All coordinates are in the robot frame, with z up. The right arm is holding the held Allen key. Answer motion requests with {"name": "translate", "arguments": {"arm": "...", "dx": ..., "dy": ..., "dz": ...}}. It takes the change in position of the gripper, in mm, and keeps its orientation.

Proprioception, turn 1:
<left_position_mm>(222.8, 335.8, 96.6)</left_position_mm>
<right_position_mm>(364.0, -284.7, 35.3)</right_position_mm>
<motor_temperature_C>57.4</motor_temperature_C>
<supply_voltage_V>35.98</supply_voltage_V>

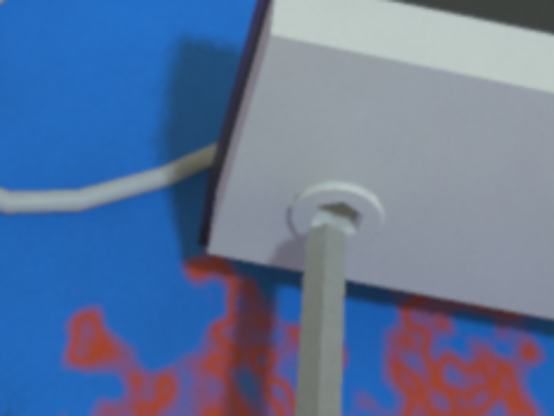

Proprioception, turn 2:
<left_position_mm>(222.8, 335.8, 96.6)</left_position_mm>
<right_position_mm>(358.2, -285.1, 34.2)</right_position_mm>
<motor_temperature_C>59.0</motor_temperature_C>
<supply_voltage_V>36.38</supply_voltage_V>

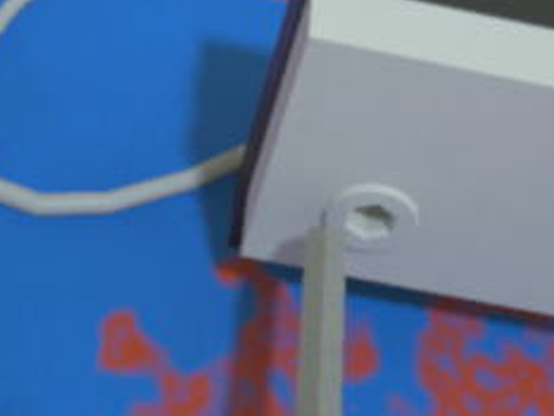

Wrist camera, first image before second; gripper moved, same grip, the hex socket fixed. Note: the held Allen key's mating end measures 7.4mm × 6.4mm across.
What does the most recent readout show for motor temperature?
59.0 C

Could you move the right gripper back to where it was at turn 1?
{"name": "translate", "arguments": {"arm": "right", "dx": 5.8, "dy": 0.4, "dz": 1.1}}
